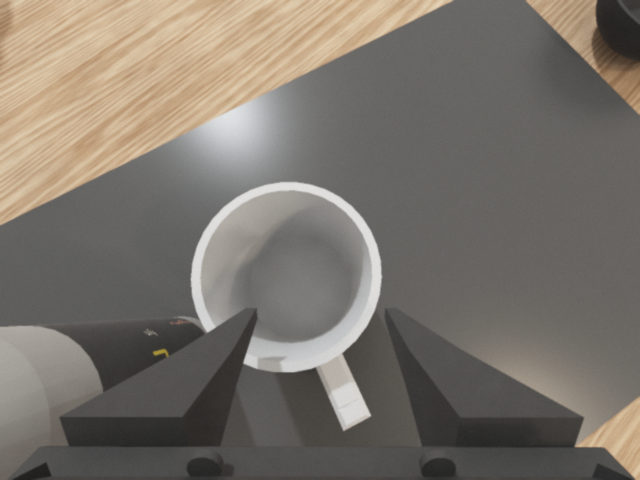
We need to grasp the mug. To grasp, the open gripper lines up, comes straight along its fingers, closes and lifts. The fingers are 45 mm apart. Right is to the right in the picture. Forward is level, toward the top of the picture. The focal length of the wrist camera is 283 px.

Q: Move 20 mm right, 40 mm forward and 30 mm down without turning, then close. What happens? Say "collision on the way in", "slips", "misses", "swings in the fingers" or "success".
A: success
